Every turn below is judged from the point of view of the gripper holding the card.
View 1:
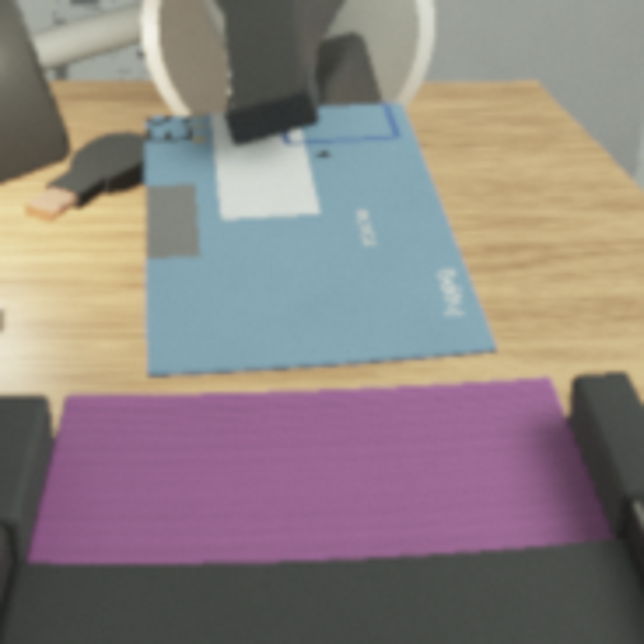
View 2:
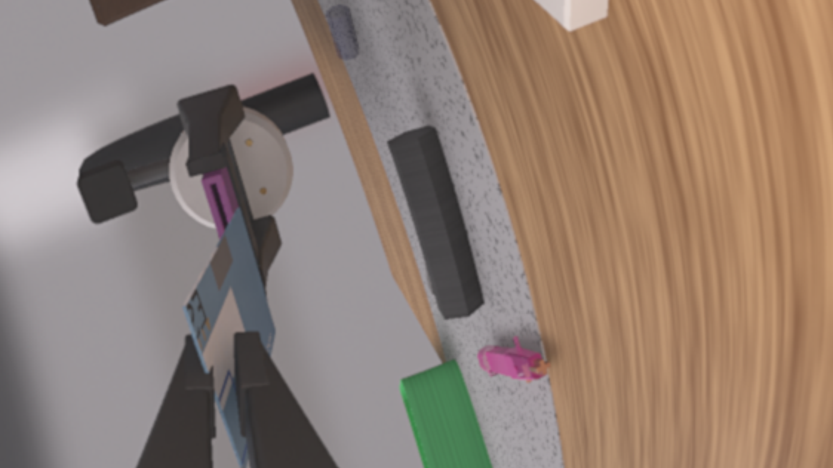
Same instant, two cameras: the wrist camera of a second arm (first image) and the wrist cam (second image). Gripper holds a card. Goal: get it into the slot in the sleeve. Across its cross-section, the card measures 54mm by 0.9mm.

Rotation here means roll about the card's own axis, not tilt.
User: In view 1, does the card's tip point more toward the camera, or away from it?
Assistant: Toward
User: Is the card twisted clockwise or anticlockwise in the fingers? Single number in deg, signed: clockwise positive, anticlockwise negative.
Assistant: -15
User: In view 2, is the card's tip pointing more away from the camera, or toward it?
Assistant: Away
